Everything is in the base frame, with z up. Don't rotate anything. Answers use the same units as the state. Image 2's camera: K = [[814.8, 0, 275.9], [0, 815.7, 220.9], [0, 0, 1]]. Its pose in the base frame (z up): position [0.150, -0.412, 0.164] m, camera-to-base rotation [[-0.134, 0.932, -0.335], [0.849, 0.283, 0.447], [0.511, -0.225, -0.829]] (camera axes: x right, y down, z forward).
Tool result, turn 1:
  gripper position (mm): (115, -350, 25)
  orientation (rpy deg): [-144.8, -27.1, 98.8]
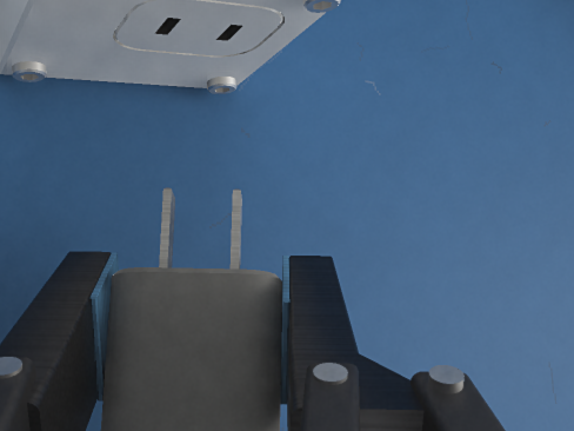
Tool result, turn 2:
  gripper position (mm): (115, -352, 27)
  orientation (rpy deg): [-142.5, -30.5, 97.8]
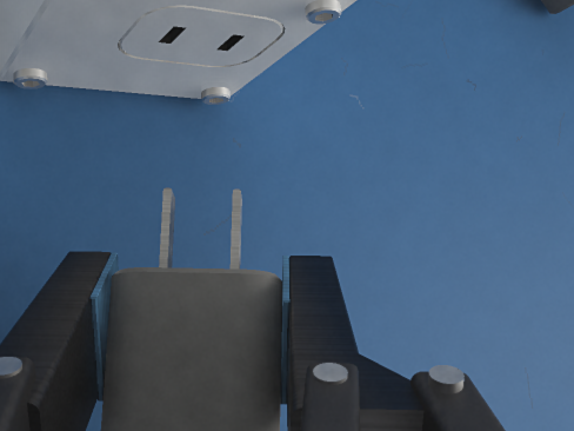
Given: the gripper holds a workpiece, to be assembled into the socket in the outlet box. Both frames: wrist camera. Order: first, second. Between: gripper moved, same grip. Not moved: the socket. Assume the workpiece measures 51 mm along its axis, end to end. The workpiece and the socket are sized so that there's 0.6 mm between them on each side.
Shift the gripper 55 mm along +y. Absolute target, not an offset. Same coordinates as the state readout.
(115, -297, 27)
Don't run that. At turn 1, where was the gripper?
(115, -350, 25)
